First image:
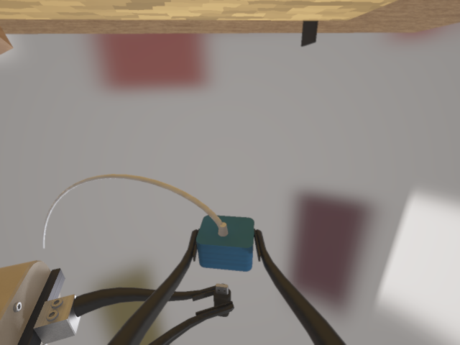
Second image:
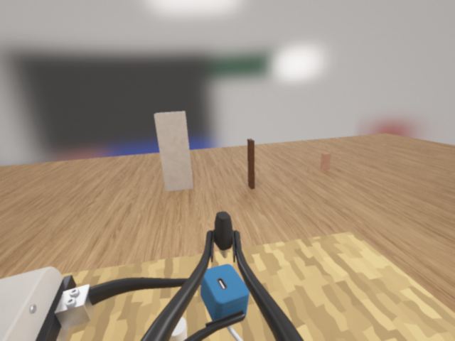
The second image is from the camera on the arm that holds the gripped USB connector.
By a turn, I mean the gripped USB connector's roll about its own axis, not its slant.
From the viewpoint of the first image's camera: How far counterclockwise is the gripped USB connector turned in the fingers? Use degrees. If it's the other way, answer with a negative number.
-26
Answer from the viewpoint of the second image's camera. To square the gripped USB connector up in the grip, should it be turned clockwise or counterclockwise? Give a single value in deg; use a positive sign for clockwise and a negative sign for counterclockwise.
26
